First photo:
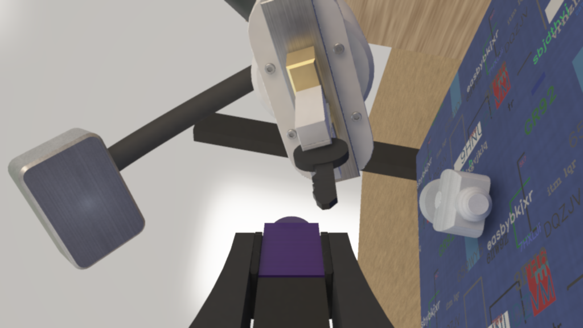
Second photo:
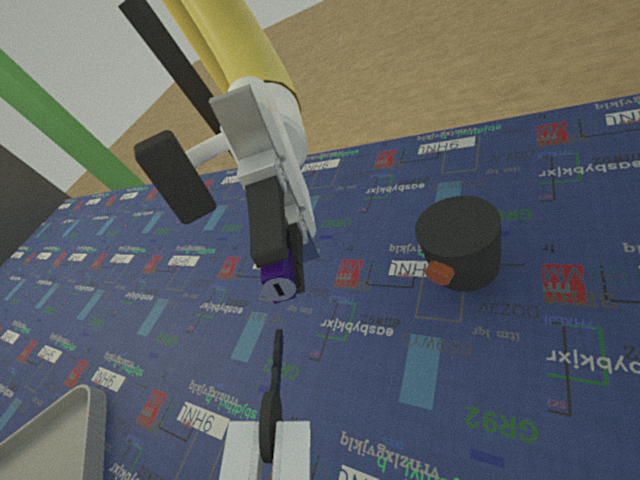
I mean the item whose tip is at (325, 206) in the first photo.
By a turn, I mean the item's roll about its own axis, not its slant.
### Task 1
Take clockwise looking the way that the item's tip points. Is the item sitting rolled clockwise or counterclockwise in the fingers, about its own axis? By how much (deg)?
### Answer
counterclockwise, 7°
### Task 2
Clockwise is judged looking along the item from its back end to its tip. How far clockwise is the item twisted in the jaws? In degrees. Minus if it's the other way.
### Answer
-7
